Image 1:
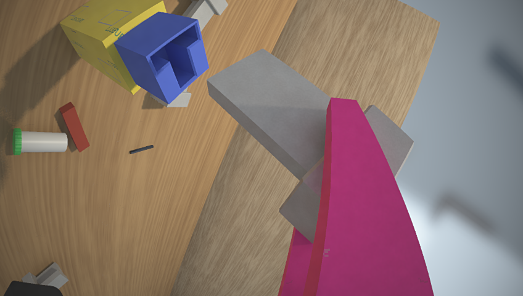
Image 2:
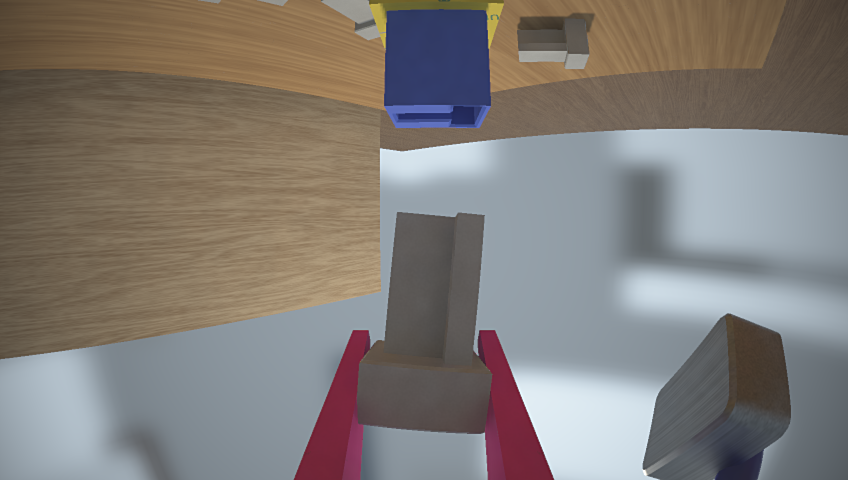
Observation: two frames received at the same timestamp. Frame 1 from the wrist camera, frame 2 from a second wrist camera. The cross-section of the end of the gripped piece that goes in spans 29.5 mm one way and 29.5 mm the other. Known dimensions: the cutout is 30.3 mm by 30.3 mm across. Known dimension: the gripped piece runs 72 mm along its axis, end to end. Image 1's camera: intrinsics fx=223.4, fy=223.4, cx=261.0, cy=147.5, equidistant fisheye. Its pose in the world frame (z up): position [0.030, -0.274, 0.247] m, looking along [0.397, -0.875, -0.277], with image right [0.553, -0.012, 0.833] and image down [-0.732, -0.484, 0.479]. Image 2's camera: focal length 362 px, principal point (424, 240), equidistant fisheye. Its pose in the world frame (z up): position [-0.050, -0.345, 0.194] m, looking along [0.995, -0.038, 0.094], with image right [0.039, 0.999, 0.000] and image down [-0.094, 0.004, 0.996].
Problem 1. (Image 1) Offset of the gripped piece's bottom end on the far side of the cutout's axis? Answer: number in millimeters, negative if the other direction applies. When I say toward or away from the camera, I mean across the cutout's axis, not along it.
-0.1
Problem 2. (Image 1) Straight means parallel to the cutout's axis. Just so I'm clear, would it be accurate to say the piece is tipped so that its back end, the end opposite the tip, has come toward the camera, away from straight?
Yes
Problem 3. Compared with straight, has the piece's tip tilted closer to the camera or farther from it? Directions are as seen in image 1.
Farther from the camera.
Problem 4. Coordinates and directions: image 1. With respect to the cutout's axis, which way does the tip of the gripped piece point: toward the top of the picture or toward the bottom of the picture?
up
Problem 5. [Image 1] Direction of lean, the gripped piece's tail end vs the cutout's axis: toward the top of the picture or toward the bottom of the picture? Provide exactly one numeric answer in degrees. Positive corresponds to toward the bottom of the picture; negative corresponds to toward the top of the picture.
13
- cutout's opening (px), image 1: (181, 62)
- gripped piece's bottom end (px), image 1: (236, 86)
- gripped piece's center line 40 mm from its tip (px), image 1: (304, 145)
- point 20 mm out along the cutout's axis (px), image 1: (208, 74)
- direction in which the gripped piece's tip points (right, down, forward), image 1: [-0.70, -0.66, 0.28]
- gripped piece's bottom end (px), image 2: (438, 218)
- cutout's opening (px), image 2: (437, 117)
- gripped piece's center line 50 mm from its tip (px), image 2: (425, 355)
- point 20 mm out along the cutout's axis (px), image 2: (437, 170)
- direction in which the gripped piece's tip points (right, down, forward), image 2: [0.09, -0.99, 0.12]
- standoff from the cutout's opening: 37.5 mm
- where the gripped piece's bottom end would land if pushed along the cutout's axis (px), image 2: (437, 117)
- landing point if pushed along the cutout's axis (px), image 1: (181, 62)
